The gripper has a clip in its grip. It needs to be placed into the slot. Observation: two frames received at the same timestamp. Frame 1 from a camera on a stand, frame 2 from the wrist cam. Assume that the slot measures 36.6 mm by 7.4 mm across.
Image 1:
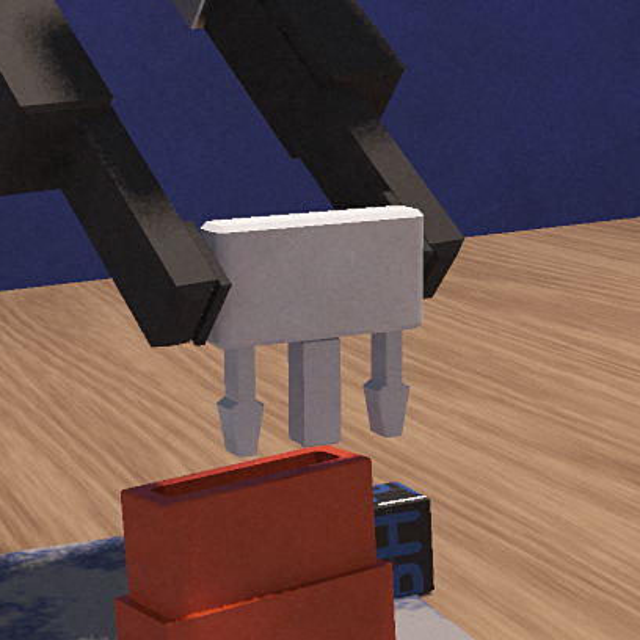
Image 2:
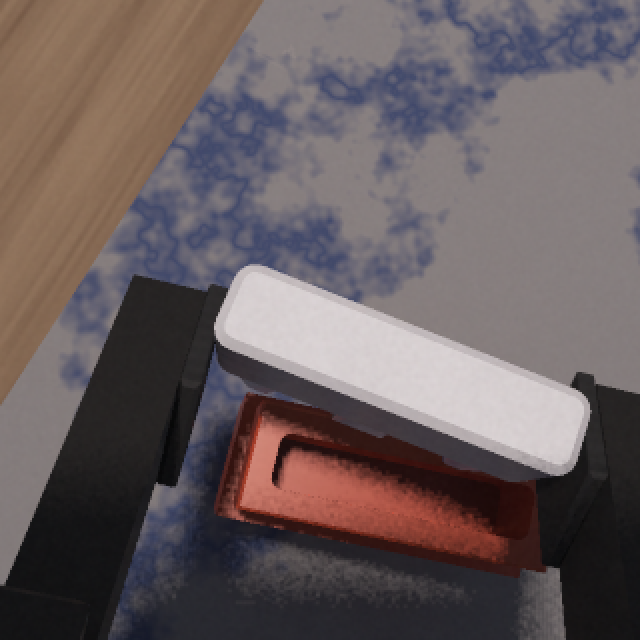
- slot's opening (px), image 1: (247, 472)
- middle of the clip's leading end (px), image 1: (314, 442)
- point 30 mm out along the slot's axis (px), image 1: (236, 306)
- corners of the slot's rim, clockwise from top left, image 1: (147, 489), (319, 449), (343, 457), (169, 497)
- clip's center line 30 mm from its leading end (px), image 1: (313, 272)
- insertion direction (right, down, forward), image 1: [0.08, 0.97, 0.21]
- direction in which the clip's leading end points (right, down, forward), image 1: [0.03, 0.97, 0.23]
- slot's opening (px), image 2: (405, 487)
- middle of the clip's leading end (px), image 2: (363, 407)
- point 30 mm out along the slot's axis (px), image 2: (451, 491)
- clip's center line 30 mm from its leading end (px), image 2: (394, 380)
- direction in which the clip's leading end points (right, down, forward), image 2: [-0.18, 0.31, 0.93]
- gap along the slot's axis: 5.5 mm
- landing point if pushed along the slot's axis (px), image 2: (358, 409)
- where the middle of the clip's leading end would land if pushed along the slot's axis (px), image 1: (316, 472)
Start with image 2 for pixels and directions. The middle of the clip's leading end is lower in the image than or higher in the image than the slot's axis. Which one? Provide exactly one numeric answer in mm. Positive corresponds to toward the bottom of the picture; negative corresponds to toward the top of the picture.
-10.4
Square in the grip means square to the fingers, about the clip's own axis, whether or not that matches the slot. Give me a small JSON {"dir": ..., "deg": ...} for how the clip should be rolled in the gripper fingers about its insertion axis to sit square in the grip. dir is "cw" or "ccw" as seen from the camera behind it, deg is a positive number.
{"dir": "ccw", "deg": 9}
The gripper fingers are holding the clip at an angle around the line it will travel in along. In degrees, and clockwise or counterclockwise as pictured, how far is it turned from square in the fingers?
9 degrees, clockwise
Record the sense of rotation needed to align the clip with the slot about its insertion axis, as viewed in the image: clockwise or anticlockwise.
anticlockwise
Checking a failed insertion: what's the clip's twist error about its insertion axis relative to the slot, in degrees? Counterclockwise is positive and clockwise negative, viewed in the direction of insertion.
-9°
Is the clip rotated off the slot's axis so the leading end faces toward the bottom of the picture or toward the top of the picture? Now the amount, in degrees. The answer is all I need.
down, 2 degrees
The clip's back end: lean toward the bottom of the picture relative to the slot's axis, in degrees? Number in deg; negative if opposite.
-2
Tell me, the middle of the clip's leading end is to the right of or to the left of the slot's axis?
left
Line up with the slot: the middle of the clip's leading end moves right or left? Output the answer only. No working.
right
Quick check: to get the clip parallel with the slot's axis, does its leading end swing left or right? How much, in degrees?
left, 1 degree
